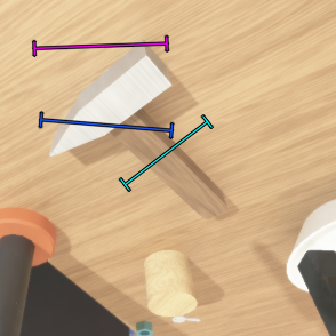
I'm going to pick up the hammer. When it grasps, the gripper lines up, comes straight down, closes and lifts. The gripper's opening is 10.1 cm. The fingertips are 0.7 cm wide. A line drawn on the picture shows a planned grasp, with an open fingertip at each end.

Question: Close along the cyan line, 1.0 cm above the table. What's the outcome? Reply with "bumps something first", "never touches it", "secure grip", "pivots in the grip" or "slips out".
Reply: pivots in the grip
